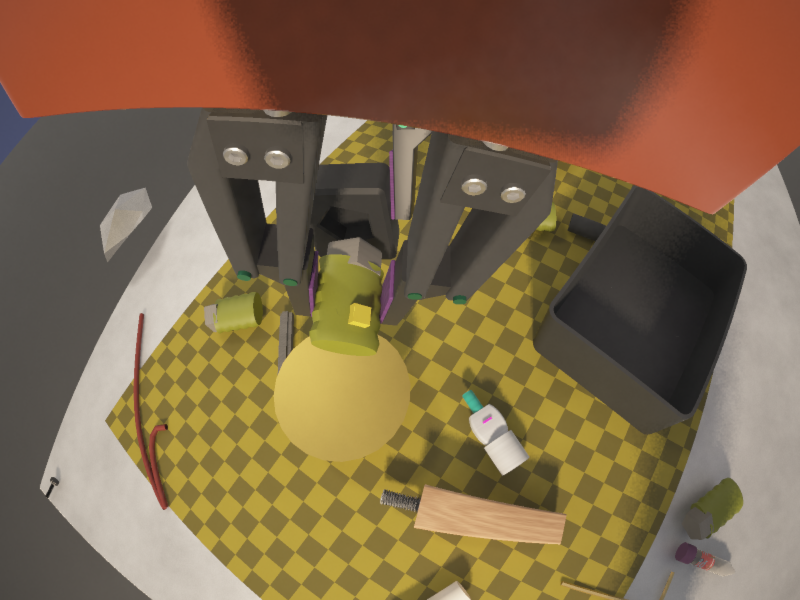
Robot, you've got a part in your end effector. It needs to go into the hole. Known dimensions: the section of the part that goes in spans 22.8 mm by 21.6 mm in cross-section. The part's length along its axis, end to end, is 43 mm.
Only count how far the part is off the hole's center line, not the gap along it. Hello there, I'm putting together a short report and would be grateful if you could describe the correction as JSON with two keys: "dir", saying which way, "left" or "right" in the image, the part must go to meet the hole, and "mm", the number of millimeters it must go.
{"dir": "left", "mm": 5.4}
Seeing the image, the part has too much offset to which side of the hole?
The right
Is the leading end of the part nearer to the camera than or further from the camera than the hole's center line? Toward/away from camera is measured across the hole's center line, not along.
further
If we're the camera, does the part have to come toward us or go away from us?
toward us
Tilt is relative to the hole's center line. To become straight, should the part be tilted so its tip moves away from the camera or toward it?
It should be tilted so its tip moves away from the camera.
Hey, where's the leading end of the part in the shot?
(354, 250)
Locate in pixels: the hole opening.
(346, 226)
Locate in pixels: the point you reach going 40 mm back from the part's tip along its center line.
(344, 341)
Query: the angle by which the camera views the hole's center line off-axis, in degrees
53 degrees
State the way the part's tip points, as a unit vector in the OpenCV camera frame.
[0.04, -0.93, 0.38]
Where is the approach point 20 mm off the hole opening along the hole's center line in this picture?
(337, 265)
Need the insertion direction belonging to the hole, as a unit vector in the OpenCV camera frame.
[0.10, -0.88, 0.46]
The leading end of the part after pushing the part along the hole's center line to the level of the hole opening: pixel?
(357, 235)
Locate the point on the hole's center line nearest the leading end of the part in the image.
(342, 241)
